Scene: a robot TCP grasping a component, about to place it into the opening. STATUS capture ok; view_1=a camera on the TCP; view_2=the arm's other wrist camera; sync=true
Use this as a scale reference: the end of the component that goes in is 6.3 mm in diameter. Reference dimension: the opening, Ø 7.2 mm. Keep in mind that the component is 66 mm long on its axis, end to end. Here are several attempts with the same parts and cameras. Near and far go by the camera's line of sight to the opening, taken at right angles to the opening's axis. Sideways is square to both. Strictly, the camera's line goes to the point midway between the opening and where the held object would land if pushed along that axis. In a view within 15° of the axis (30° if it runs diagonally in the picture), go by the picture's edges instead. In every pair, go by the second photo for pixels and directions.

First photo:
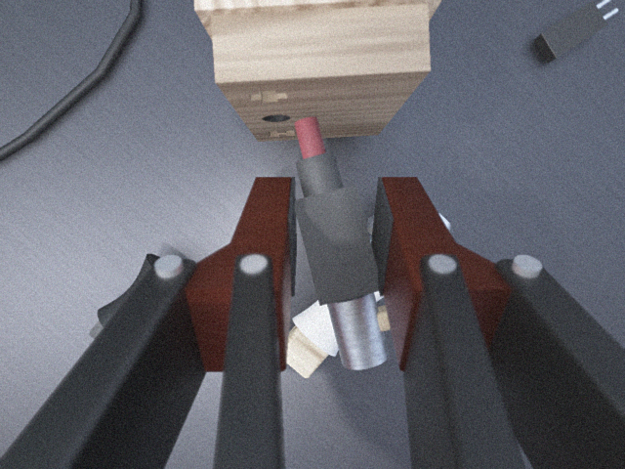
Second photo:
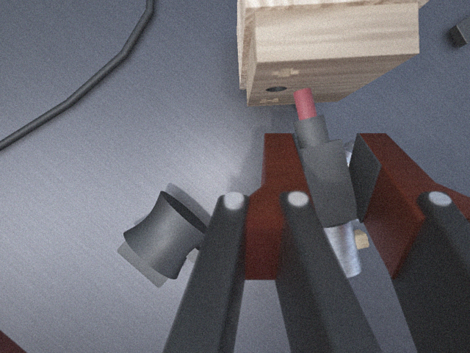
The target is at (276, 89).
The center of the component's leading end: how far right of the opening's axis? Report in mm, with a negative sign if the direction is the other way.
8.9
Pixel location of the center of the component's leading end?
(301, 90)
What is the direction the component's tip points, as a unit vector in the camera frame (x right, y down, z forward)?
[-0.25, -0.97, -0.08]

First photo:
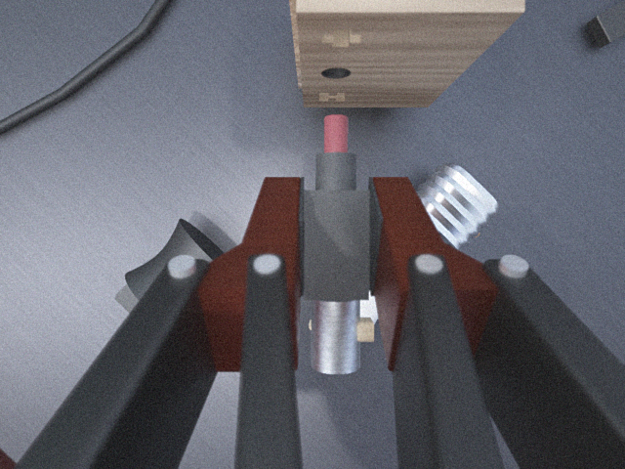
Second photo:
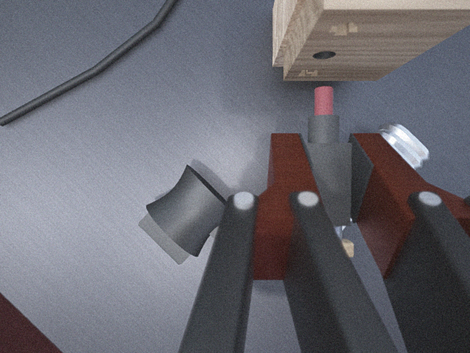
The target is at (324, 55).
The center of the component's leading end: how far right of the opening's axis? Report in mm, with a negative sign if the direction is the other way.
0.0
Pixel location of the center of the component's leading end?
(323, 88)
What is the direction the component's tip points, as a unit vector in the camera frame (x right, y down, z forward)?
[0.00, -1.00, -0.03]

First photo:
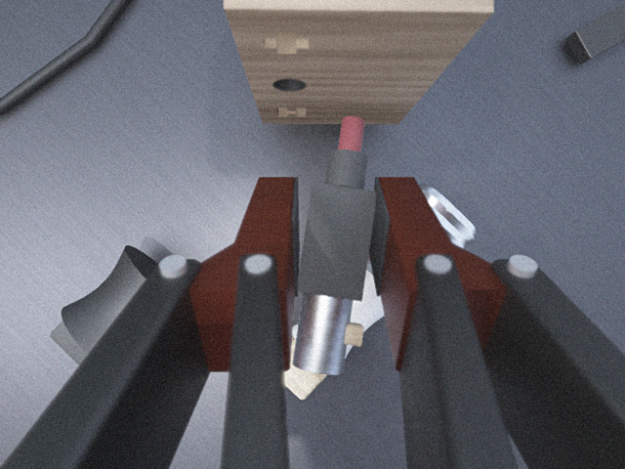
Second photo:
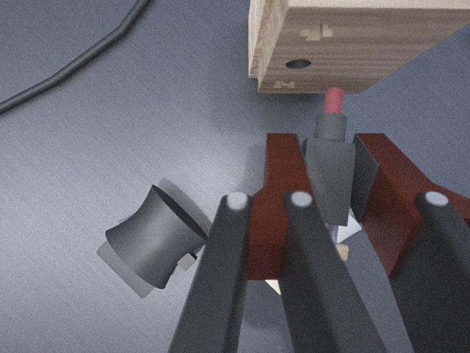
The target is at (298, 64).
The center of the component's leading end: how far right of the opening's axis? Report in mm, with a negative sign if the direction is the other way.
11.8
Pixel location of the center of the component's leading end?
(334, 90)
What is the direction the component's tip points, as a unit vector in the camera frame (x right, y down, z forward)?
[0.15, -0.98, 0.10]

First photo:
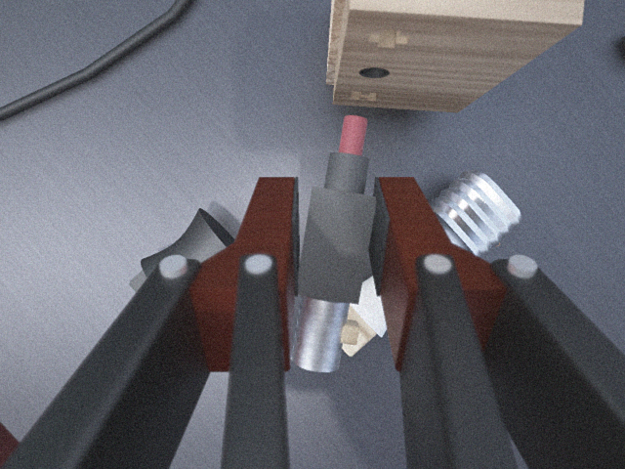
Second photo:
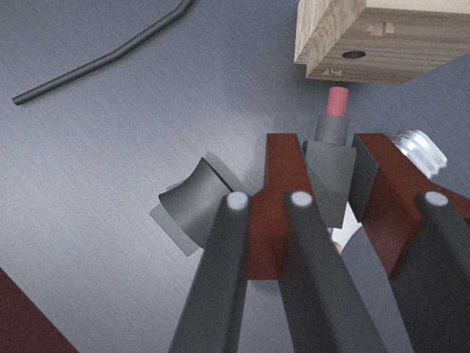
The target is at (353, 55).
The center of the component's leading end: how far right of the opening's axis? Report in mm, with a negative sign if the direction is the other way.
-3.8
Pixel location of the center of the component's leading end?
(339, 89)
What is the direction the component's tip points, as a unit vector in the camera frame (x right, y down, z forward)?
[0.16, -0.98, -0.06]

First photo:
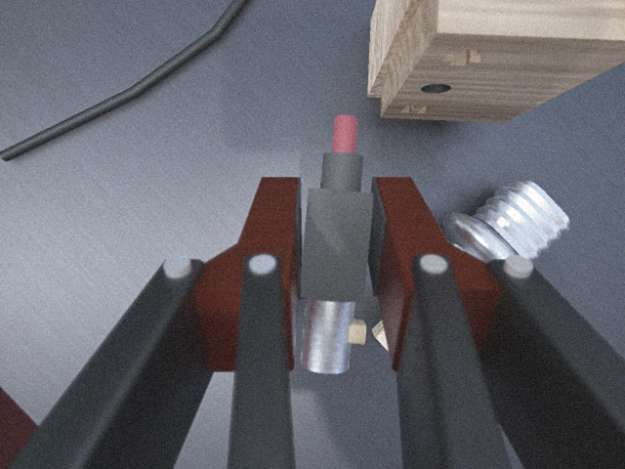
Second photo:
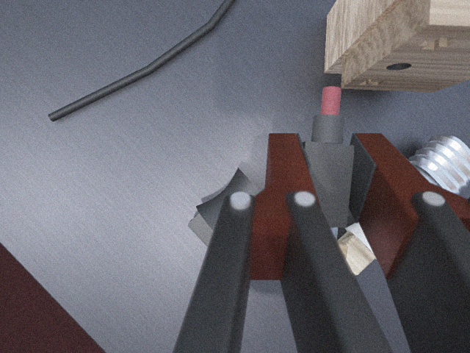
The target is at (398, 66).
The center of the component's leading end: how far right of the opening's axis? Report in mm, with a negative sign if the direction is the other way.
-21.3
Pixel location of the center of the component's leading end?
(332, 88)
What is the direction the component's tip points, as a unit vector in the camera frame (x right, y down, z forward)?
[0.09, -1.00, -0.04]
